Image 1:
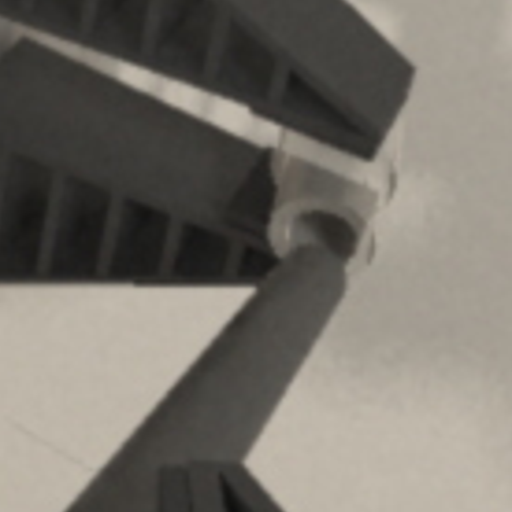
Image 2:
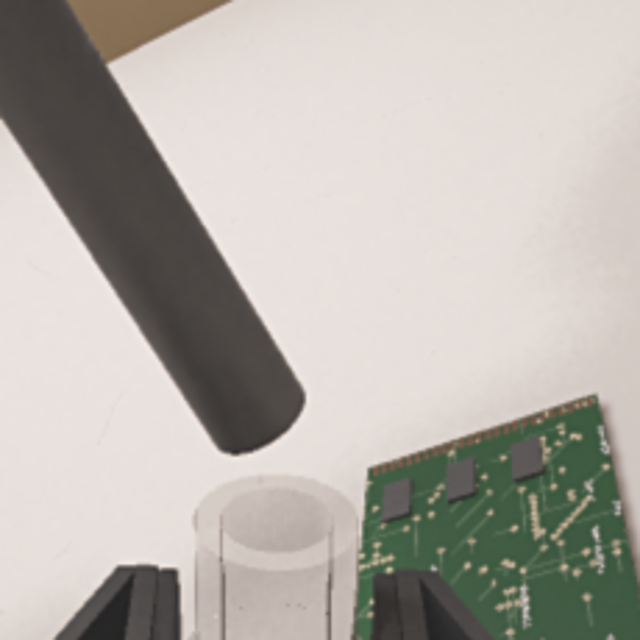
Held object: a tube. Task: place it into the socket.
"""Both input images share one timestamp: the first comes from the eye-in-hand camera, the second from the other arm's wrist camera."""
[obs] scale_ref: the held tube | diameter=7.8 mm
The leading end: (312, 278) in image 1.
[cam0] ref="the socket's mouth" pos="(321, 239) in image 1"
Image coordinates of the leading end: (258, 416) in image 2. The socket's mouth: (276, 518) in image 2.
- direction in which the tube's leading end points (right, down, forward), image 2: [0.48, 0.82, 0.31]
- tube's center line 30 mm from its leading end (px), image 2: (48, 81)
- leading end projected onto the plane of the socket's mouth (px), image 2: (259, 521)
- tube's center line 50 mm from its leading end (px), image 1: (230, 392)
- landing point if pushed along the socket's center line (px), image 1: (321, 230)

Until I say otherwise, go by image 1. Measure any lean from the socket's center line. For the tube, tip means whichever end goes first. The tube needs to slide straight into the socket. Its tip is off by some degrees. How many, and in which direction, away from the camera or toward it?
28 degrees, away from the camera.
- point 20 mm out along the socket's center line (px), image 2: (276, 271)
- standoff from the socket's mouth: 8.7 mm

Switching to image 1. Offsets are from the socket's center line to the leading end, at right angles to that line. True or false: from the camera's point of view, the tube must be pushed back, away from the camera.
True

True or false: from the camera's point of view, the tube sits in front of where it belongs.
True
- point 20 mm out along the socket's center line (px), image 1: (301, 355)

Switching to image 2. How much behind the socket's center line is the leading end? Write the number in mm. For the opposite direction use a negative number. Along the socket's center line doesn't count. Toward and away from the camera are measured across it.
-0.4

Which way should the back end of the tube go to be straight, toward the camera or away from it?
Away from the camera, by 9°.

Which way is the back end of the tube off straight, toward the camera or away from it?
Toward the camera, by 9°.
